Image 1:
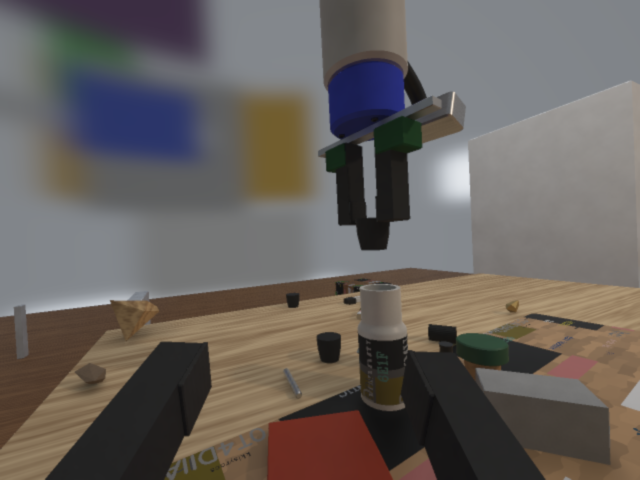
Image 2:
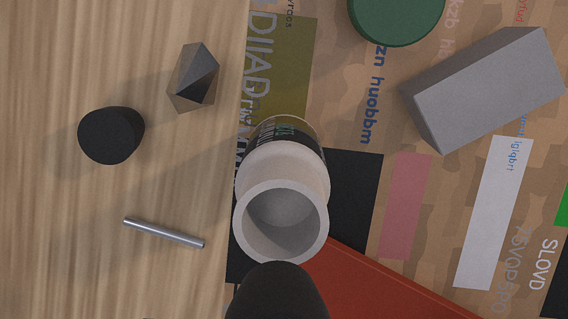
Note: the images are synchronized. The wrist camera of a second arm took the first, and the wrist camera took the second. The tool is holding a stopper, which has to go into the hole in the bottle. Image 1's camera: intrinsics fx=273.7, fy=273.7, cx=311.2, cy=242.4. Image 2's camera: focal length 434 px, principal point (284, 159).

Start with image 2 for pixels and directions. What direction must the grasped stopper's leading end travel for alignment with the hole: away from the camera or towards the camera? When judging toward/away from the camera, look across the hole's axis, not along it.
Towards
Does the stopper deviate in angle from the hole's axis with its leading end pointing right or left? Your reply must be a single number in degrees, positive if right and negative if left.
-1
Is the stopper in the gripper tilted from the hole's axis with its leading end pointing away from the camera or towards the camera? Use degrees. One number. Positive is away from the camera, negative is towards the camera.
-1
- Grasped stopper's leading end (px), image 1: (373, 249)
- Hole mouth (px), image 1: (379, 287)
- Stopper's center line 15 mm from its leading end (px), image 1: (372, 230)
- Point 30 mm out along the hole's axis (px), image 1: (378, 249)
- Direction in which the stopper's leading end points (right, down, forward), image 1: [0.05, 1.00, 0.04]
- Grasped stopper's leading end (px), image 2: (277, 293)
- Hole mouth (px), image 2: (280, 224)
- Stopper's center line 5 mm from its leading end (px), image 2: (277, 305)
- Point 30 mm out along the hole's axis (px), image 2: (278, 276)
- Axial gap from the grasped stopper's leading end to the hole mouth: 30.2 mm
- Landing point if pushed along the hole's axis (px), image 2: (280, 238)
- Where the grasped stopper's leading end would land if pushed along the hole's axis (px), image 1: (375, 288)
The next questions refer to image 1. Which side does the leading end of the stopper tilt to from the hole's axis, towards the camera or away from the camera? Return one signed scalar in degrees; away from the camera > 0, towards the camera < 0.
2
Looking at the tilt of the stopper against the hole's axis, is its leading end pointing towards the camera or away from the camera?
Away
